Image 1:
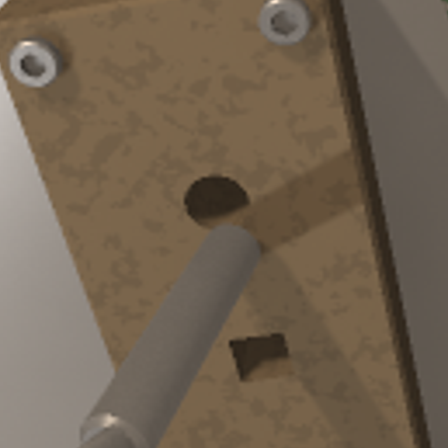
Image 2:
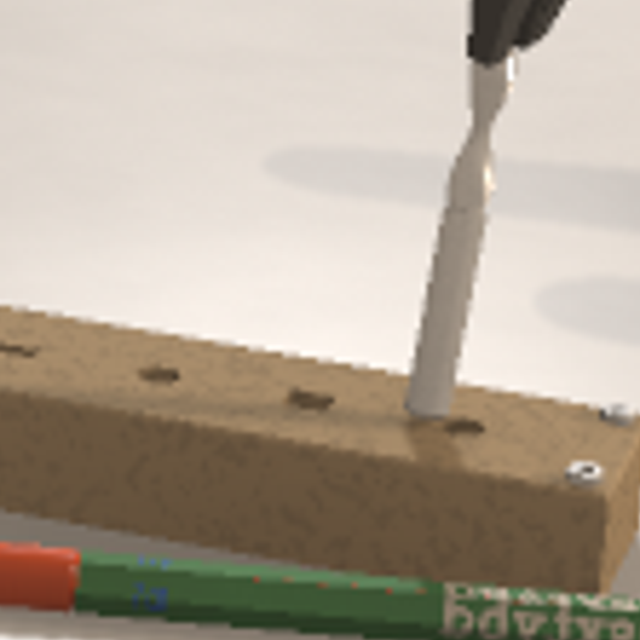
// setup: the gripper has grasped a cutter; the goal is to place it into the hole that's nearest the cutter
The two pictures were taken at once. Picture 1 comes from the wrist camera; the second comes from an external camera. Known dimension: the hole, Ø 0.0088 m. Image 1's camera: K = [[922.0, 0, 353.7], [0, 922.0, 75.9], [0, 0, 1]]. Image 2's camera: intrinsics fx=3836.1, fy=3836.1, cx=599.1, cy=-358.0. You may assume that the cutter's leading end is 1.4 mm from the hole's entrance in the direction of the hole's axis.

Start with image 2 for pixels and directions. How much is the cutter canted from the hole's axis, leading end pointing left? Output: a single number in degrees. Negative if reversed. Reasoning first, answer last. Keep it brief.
Leading end at (425, 415)
50 mm back along its center line: (480, 131)
If it were straight, that would be at (455, 138)
The difference has a component of 24.3 px right
At about 5.77 px/mm, that's 24.3 / 5.77 = 4.2 mm
Its back end leans asin(4.2 / 50) = 5° that way, so its leading end points left
Final answer: 5

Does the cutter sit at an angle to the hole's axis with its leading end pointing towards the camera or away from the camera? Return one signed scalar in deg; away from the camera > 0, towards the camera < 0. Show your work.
If it were straight, the cutter would be seen about 70° from end-on
It's seen about 82° from end-on
Its back end leans 82 - 70 = 12° away from the camera, so its leading end points towards the camera
Final answer: -12

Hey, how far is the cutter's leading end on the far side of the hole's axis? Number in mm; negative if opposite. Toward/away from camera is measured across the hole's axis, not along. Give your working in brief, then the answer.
Image 2: leading end at (425, 415), hole at (460, 426)
Image 1: leading end at (234, 245), hole at (217, 203)
Let g be the gap along the axis, d the offset away from image 2's camera, and s the offset to the right in image 2
s ≈ -6.3 mm
In image 2 it looks 1.3 mm out along the axis: 0.94 g + 0.34 d = 1.3
In image 1 it looks 3.7 mm across the axis (right is positive): -0.81 d - 0.59 s = 3.7
Solving: g = 1.4 mm, d = 0.0 mm
Final answer: 0.0
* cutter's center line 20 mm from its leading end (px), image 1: (176, 343)
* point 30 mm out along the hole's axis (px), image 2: (478, 261)
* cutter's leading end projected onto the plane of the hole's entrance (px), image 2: (424, 423)
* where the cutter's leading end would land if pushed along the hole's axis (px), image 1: (235, 239)
